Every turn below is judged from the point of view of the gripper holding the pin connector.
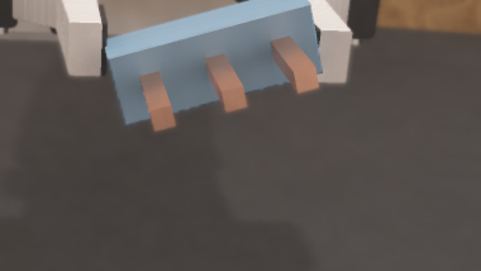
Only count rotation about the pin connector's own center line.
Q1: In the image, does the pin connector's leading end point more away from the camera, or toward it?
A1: Toward
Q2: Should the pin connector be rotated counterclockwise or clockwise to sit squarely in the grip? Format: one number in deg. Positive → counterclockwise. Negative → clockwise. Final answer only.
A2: +17
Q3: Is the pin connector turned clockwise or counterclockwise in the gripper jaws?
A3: Clockwise
